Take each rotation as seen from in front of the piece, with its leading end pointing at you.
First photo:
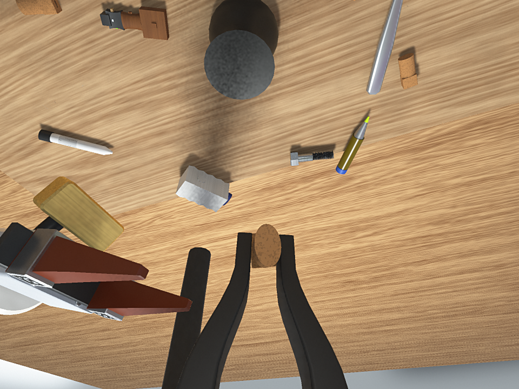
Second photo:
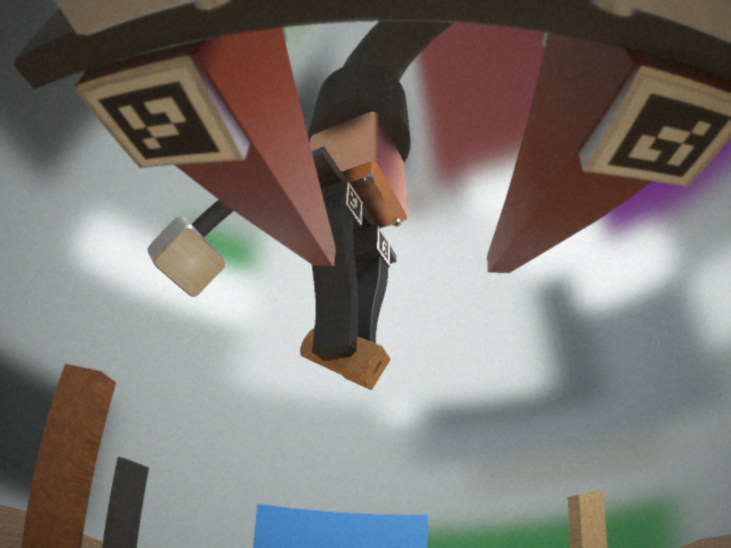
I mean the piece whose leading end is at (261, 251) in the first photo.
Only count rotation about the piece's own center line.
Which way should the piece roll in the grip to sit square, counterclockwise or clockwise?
Counterclockwise
